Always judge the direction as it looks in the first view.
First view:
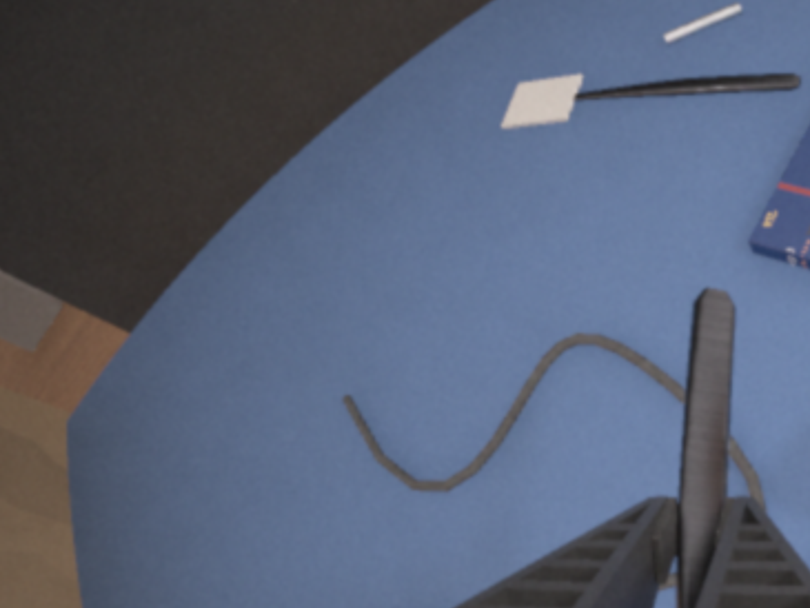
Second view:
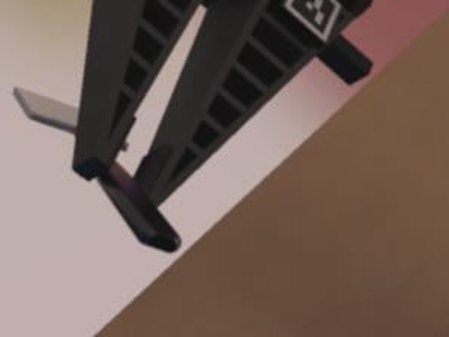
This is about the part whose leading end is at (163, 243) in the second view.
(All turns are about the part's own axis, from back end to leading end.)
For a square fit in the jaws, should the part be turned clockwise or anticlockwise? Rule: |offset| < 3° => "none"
anticlockwise
